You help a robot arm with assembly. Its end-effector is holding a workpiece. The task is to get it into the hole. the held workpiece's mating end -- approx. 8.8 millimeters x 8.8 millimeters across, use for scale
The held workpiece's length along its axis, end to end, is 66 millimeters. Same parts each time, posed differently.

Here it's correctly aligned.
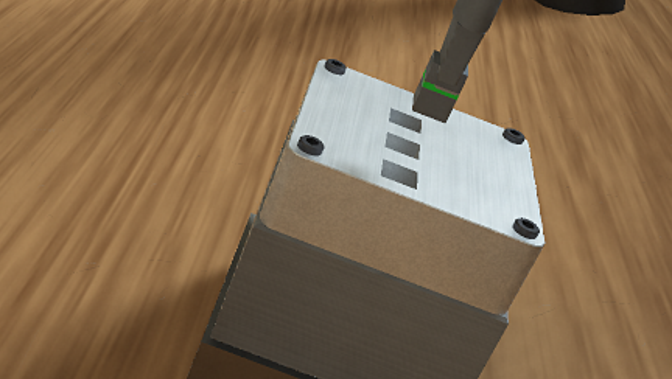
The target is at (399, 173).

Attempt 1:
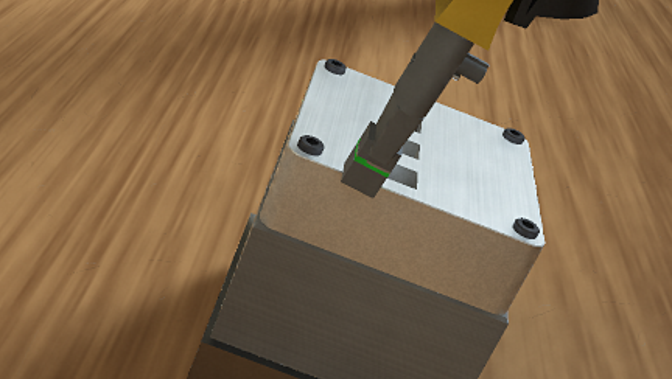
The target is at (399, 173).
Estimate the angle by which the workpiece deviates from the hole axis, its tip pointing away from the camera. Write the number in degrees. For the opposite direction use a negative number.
1
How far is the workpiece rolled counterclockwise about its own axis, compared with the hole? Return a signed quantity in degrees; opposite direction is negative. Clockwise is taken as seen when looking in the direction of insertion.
1

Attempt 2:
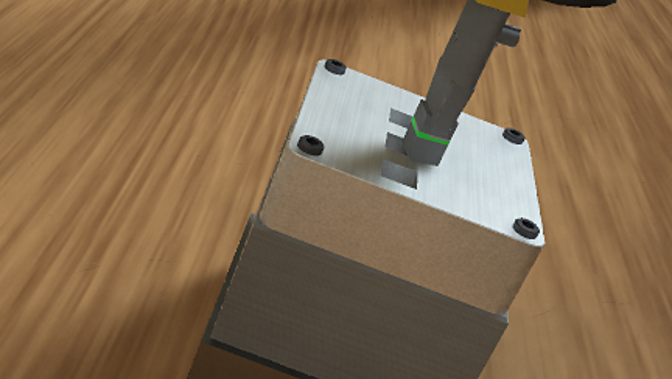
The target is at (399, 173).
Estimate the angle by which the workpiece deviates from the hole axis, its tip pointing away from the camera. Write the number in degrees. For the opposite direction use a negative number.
0
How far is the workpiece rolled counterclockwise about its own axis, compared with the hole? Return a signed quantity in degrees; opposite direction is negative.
14
